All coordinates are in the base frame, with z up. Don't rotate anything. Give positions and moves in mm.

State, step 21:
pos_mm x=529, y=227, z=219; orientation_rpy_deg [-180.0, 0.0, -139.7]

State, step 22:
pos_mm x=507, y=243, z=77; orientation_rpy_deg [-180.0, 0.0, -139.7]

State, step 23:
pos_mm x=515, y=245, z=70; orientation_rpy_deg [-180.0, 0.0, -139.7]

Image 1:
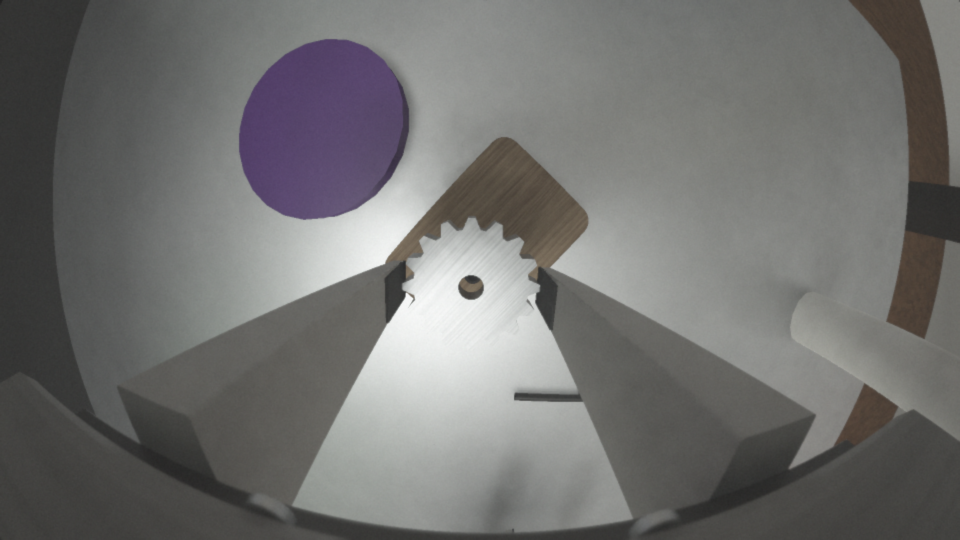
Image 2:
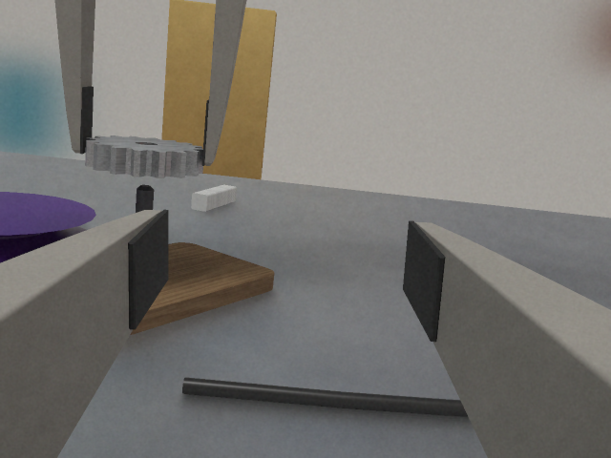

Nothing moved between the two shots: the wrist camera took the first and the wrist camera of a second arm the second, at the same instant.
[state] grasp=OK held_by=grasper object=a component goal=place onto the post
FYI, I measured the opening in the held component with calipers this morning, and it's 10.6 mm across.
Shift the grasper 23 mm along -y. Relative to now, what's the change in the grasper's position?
x=0, y=-23, z=0
